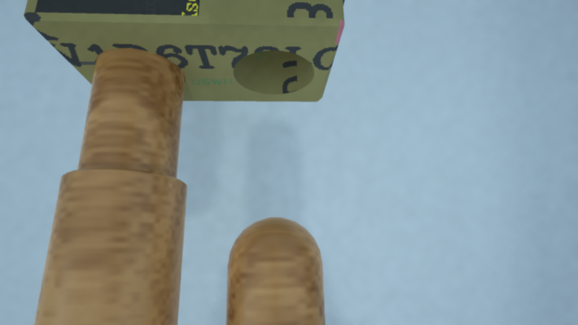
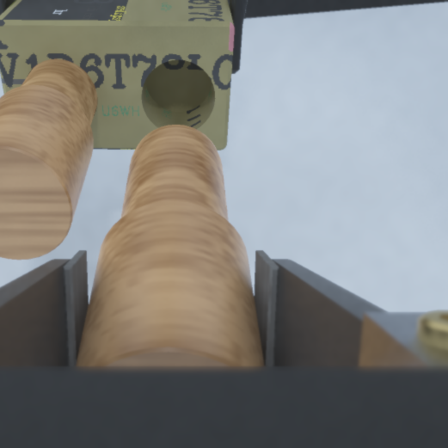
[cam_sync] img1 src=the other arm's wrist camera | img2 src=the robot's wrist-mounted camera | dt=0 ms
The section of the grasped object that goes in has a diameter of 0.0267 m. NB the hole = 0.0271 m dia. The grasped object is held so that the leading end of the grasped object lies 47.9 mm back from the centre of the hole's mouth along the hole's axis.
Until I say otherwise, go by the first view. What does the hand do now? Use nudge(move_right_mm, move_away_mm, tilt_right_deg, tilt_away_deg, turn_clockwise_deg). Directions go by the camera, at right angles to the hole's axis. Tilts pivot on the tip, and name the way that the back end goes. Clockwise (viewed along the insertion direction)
nudge(0.0, -0.1, 0, 0, 0)
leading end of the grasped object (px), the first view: (274, 218)
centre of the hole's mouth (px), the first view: (274, 74)
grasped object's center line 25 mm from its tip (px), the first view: (275, 310)
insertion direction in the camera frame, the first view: [-0.02, -0.96, 0.29]
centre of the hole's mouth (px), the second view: (178, 98)
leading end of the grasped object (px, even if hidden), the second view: (176, 153)
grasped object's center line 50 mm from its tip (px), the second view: (173, 243)
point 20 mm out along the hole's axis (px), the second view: (177, 118)
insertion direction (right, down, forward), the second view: [0.02, -0.63, 0.78]
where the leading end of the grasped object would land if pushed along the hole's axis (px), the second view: (178, 98)
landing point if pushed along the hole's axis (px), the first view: (274, 75)
